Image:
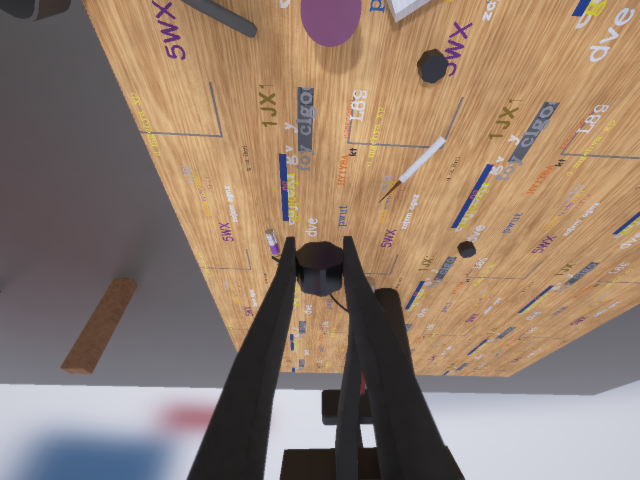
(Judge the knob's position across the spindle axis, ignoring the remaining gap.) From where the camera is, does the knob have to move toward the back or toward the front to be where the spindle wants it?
back
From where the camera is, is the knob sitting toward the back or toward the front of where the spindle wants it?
front
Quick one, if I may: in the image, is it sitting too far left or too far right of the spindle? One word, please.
left
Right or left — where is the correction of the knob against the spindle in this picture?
Right
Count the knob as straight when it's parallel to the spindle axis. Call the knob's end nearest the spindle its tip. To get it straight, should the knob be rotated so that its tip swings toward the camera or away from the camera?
Away from the camera
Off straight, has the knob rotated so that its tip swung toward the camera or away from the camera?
Toward the camera
